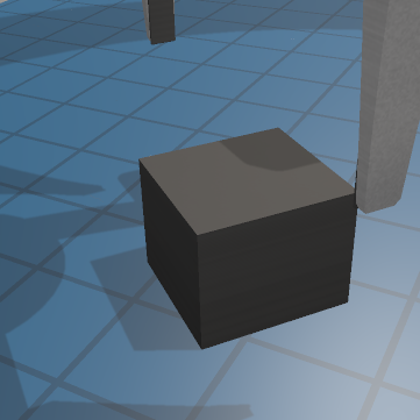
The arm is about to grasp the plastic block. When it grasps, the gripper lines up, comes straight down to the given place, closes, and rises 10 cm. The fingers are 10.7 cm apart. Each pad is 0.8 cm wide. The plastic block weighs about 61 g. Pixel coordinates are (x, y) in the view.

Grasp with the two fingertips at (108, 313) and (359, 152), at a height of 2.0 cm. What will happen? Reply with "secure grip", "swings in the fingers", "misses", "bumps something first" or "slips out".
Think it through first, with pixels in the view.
Way in: clear.
The fingers overlap it by 1.6 cm from their tips.
Width at the pads: 5.0 cm
Once gripped, the pads press on it about 20° from head-on.
Weight: about 61 g
Center of mass: (242, 230), 0.1 cm horizontally from the middle of where it's gripped
The pads can hold that.
Answer: secure grip
